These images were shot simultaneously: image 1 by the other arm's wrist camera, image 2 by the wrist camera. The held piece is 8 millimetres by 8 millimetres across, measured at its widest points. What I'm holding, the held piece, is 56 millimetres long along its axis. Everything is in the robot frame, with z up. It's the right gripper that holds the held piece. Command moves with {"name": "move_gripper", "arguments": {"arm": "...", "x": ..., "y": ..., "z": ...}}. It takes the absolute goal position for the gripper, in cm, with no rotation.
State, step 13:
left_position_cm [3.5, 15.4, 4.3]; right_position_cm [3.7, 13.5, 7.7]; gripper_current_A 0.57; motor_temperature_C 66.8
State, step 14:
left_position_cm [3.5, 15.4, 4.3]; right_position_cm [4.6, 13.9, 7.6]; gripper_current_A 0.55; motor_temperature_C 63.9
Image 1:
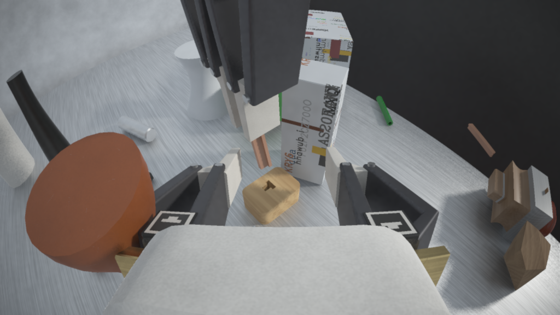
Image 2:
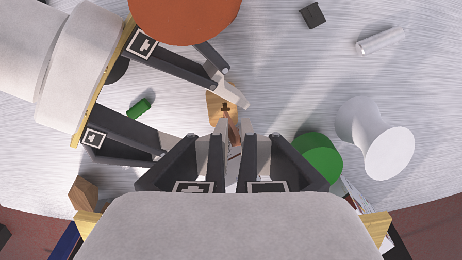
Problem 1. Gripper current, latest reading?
0.55 A
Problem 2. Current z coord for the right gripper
7.6 cm
